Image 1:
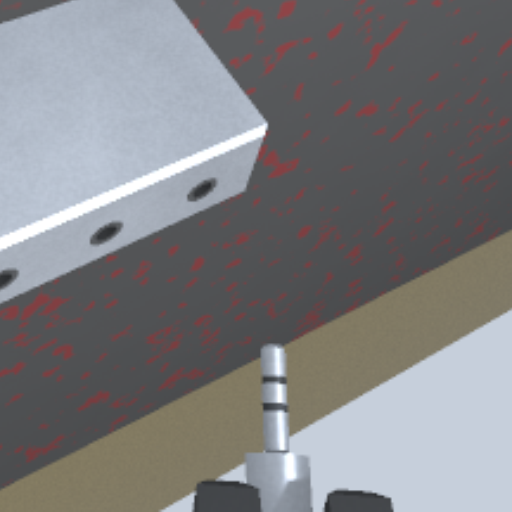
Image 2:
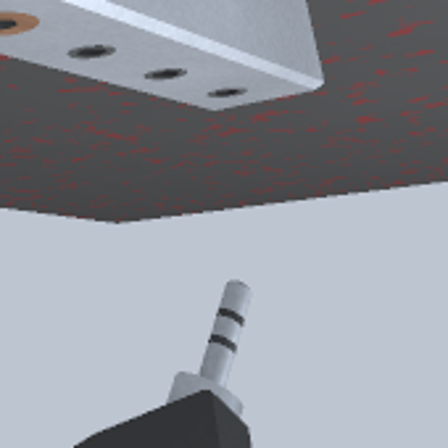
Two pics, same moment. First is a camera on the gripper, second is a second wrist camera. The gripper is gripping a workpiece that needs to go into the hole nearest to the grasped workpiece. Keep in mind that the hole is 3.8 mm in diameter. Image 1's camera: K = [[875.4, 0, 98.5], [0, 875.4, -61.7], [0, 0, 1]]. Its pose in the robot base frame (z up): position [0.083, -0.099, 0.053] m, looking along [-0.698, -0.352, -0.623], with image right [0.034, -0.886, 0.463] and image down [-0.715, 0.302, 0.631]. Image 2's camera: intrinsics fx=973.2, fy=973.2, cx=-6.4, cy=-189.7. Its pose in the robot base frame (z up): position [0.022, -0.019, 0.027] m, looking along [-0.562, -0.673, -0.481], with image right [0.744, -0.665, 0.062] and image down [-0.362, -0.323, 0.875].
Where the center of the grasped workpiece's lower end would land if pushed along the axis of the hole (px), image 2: [207, 90]
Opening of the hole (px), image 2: [227, 92]
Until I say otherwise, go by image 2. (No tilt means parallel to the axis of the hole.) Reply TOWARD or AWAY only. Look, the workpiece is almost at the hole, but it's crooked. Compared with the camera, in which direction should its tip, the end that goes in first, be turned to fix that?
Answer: TOWARD
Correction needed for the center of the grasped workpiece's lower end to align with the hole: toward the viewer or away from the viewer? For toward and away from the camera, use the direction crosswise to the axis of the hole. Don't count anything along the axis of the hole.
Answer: Away
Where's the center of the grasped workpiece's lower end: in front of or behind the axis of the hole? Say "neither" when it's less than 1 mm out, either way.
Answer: In front
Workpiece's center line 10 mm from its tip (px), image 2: [218, 359]
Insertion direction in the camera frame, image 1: [-0.46, -0.63, 0.62]
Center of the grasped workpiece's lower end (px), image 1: [272, 345]
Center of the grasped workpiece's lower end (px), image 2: [240, 285]
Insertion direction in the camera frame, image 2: [-0.06, -0.87, 0.48]
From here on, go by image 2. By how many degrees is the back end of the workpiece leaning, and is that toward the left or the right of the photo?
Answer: 25°, toward the left.
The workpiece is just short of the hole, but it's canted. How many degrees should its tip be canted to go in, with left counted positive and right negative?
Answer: +25°
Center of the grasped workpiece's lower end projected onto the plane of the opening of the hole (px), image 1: [181, 202]
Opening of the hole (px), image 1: [202, 190]
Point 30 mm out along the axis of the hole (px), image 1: [312, 356]
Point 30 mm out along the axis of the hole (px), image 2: [266, 319]
